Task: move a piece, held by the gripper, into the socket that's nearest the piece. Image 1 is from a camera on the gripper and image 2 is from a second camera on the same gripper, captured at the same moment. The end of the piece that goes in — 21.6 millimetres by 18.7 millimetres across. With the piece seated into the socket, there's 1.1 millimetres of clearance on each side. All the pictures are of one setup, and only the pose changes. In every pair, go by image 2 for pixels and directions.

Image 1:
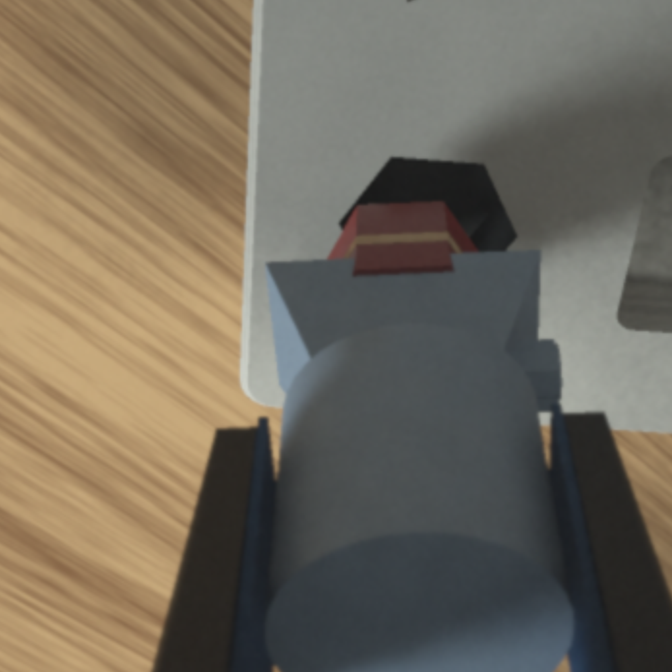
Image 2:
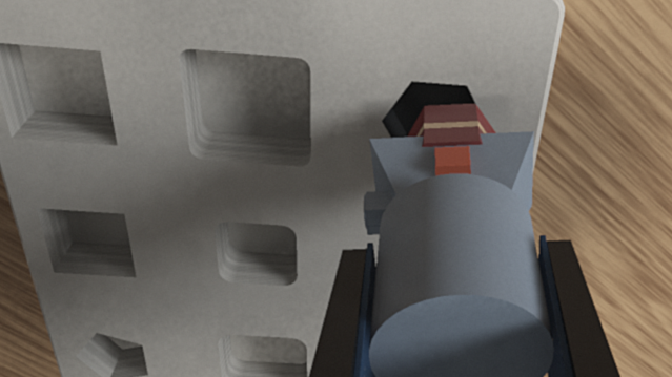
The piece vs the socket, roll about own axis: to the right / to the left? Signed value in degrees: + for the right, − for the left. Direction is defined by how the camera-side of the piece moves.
-8.0
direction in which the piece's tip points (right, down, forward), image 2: [-0.01, -0.59, 0.81]

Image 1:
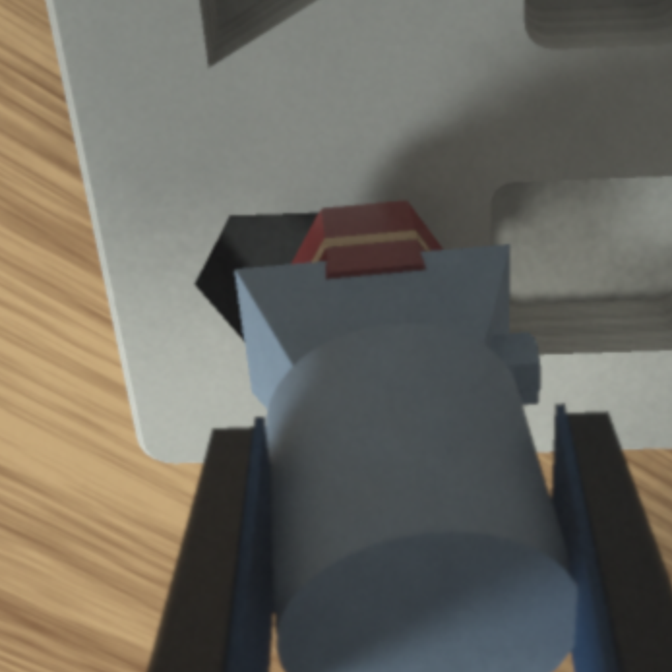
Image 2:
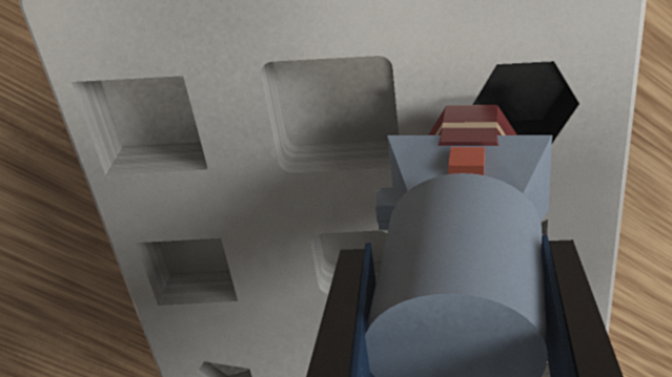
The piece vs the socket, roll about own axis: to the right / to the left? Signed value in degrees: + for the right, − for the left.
0.0
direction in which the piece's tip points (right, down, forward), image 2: [0.07, -0.58, 0.81]

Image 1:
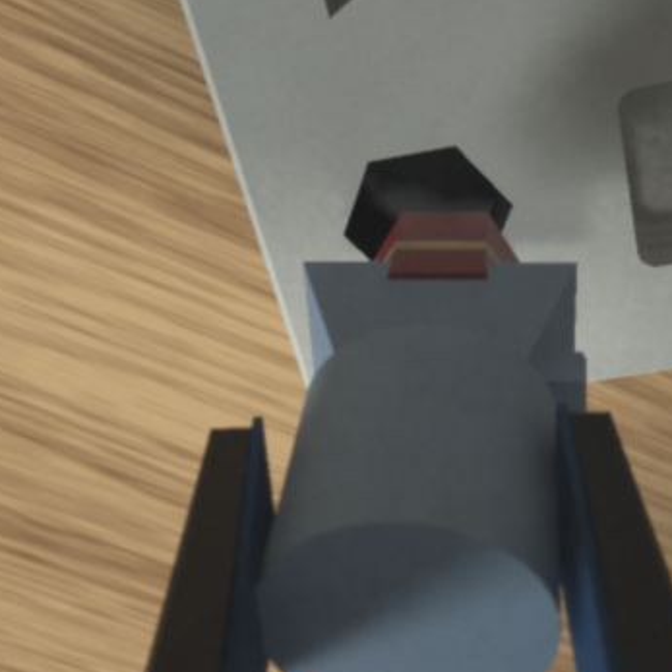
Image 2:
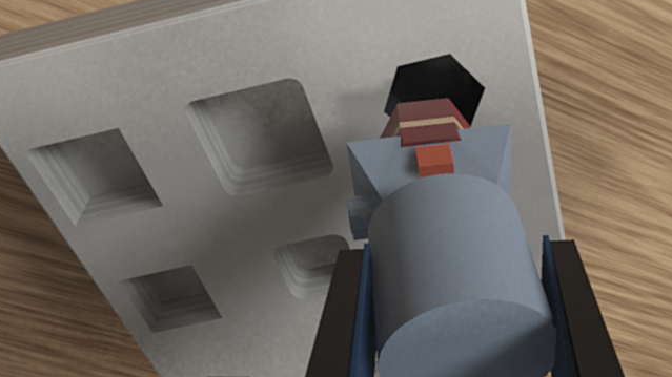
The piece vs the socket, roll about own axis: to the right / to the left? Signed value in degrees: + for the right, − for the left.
9.7
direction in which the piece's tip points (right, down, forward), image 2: [-0.13, -0.61, 0.78]

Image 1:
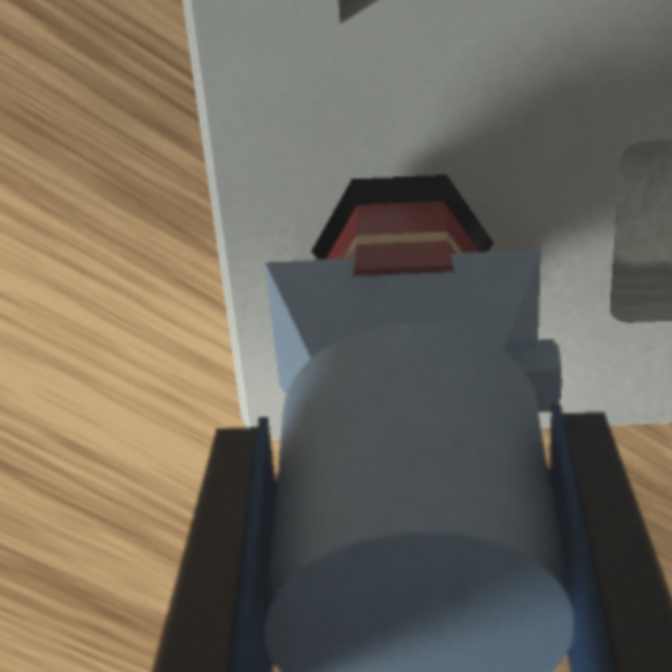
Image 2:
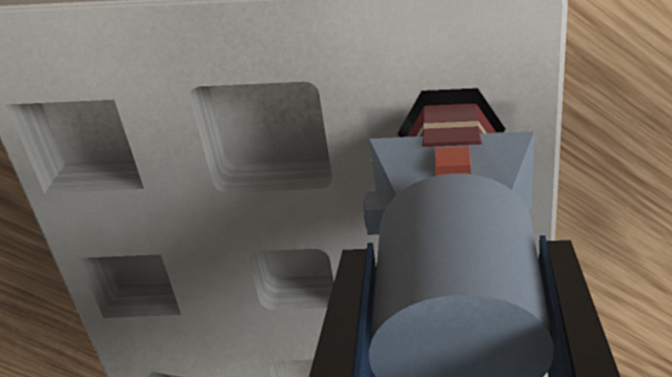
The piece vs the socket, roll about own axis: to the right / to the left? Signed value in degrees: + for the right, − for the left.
0.0
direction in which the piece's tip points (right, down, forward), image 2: [-0.01, -0.59, 0.81]
